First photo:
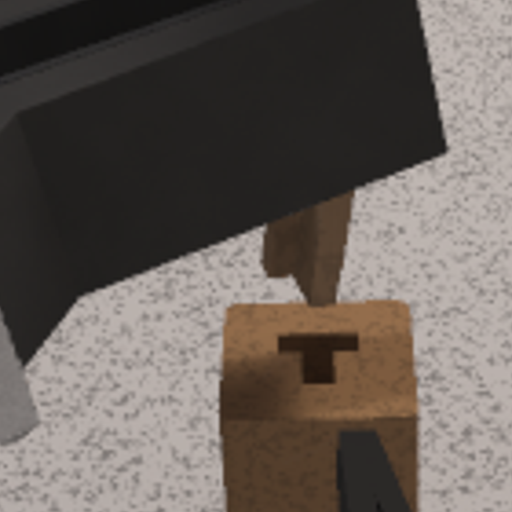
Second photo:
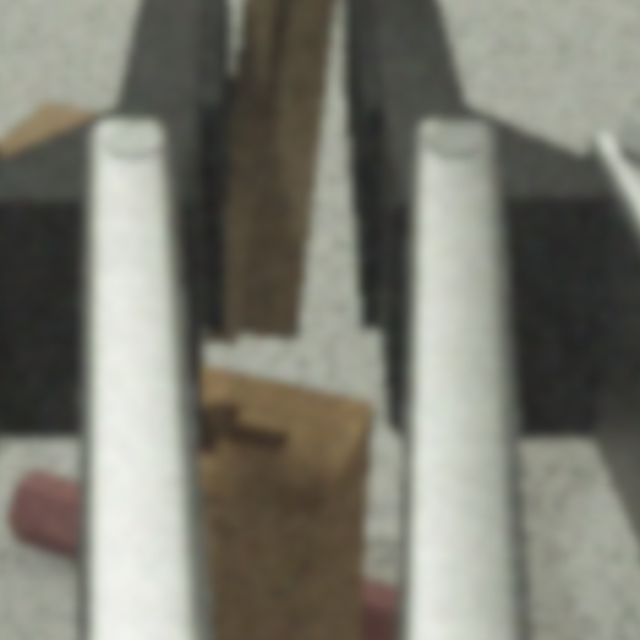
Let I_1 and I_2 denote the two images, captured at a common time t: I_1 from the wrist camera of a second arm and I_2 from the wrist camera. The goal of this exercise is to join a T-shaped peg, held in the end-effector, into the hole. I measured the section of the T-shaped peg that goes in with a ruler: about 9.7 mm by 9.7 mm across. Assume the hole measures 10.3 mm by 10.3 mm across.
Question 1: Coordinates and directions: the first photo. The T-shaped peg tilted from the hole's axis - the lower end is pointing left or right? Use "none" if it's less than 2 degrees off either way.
Left

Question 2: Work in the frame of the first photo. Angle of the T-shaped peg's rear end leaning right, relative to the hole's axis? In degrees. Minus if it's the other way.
8

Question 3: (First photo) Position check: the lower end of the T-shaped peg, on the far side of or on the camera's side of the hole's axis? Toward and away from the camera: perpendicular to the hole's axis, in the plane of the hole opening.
Camera's side

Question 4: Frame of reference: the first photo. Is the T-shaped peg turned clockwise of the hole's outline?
No.

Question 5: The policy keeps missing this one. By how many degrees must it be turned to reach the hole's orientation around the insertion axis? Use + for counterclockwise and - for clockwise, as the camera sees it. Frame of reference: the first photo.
-18°
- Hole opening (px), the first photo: [317, 357]
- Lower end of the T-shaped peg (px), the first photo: [309, 284]
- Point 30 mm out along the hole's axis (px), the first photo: [310, 153]
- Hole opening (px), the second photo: [239, 431]
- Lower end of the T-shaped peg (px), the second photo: [252, 333]
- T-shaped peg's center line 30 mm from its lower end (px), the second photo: [284, 51]
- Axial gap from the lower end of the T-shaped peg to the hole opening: 1.19 cm
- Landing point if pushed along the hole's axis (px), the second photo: [246, 437]
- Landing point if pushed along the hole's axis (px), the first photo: [312, 362]
